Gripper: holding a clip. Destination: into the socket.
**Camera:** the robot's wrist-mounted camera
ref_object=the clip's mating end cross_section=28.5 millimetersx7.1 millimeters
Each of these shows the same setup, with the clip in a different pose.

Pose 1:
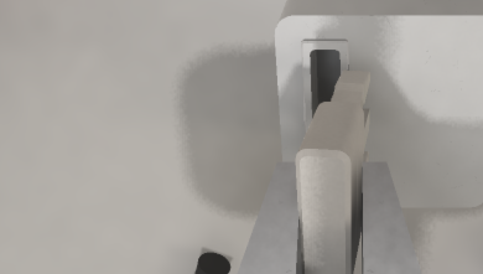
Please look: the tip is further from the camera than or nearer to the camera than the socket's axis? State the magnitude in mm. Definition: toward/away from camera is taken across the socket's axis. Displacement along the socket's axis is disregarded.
further, 2.9 mm
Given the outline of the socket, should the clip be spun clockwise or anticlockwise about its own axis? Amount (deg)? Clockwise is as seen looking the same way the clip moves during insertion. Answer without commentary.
0.0°
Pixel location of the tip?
(356, 117)

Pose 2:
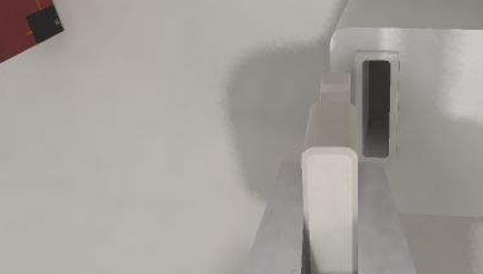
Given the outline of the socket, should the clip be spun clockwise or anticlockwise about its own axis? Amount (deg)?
anticlockwise, 0.3°
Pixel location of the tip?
(337, 119)
